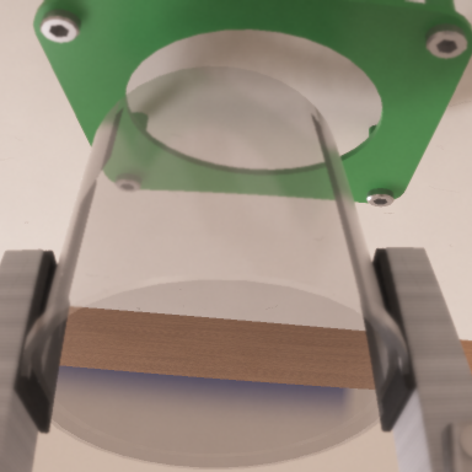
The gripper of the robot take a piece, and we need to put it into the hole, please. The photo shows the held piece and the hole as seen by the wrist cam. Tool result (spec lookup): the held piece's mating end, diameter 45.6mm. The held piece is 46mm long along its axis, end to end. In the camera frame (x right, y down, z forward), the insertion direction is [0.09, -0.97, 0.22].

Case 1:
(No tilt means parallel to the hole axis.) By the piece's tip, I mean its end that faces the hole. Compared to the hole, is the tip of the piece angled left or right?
Left.
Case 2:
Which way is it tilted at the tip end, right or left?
left
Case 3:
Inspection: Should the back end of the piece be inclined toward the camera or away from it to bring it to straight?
The back end should be inclined 22° away from the camera.
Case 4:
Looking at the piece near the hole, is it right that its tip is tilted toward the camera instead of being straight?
No
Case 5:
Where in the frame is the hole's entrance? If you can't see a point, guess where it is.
[253, 115]
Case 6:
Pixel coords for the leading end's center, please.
[214, 173]
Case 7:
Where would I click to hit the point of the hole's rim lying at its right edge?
[378, 129]
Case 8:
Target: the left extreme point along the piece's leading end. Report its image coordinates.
[90, 172]
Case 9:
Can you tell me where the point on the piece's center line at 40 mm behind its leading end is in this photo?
[215, 360]
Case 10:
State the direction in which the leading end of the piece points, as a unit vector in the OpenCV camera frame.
[0.01, -0.82, 0.57]
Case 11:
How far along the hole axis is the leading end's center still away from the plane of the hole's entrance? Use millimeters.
13.9 mm
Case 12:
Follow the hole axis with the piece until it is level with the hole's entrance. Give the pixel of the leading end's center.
[220, 111]
